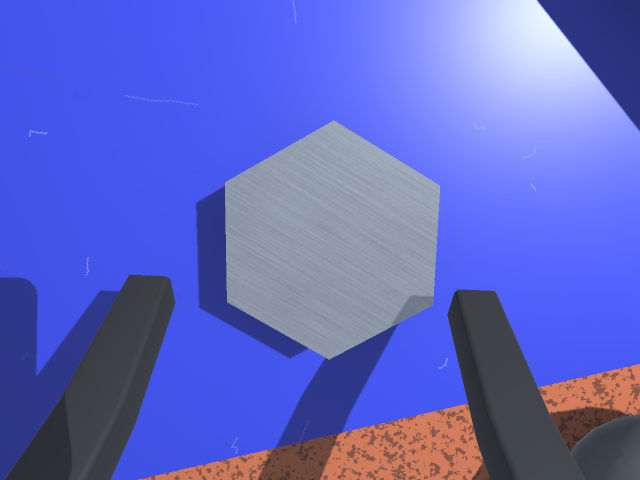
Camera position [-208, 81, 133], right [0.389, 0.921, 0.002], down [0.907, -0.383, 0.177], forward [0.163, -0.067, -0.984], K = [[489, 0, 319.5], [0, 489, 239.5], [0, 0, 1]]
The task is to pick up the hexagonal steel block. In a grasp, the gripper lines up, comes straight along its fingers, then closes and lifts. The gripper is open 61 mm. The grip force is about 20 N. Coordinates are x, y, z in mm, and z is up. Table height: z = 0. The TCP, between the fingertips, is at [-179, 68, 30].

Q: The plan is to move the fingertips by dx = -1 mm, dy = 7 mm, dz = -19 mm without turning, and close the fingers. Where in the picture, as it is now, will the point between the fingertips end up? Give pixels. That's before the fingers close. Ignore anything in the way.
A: [334, 261]

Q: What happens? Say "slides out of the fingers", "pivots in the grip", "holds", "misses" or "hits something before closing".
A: holds

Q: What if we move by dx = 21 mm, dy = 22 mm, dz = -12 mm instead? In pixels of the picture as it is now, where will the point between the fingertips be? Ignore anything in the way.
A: [426, 326]

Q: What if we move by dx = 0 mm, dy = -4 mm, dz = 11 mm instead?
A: [291, 322]

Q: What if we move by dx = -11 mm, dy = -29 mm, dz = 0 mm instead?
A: [170, 302]

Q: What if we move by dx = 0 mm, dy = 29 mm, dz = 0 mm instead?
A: [434, 247]

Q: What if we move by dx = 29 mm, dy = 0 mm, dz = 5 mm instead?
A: [364, 422]

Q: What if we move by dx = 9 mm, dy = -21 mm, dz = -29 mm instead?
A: [256, 322]
